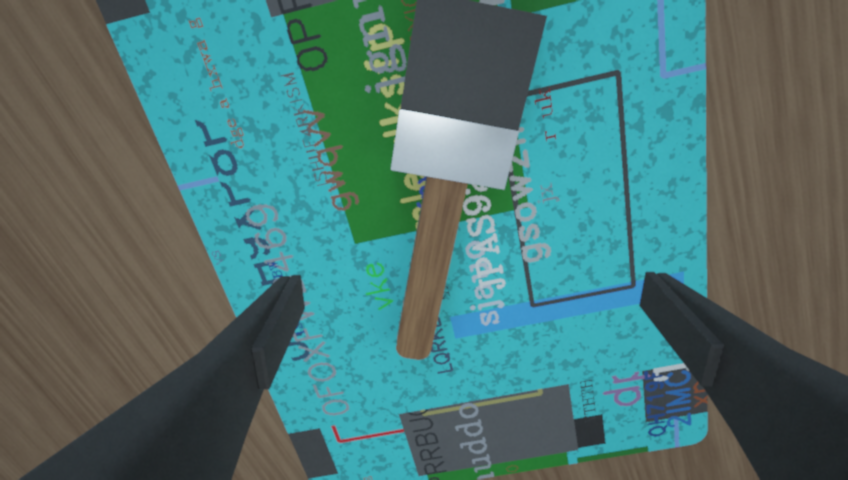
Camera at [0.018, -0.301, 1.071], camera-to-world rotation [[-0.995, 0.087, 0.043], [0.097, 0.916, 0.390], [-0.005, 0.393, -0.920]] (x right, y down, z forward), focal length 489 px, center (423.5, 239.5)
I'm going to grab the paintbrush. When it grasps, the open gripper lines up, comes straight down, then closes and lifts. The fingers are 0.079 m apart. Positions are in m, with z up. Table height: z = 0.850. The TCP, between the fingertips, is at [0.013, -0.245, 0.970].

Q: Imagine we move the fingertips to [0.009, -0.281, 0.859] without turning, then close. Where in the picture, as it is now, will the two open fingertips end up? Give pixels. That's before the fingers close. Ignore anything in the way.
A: [358, 82] and [549, 80]

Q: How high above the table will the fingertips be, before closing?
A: 0.009 m

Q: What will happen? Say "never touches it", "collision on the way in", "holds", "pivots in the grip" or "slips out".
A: holds

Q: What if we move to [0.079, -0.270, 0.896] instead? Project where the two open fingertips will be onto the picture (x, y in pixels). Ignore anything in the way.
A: [157, 143] and [376, 140]

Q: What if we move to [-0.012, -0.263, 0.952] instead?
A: [404, 185] and [720, 181]

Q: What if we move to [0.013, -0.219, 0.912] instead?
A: [354, 274] and [571, 272]

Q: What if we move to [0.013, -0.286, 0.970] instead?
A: [264, 112] and [657, 107]

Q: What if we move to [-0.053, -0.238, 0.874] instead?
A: [517, 178] and [708, 176]

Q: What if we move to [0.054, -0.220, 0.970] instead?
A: [166, 387] and [473, 385]

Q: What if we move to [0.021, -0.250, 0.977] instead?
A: [253, 289] and [617, 286]

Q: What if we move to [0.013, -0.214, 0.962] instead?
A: [332, 376] and [620, 374]
